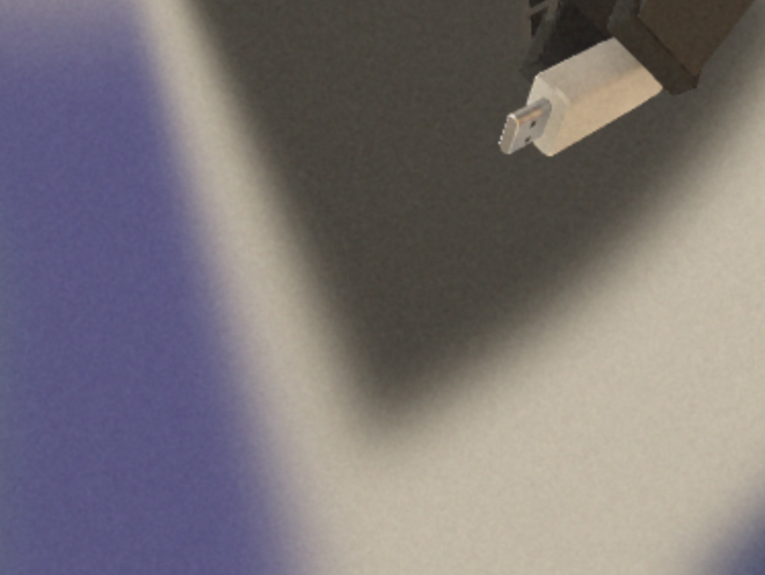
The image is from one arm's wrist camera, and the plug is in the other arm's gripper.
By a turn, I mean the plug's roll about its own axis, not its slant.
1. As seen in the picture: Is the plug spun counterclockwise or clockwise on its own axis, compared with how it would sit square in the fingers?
counterclockwise

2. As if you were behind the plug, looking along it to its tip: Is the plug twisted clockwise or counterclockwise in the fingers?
clockwise
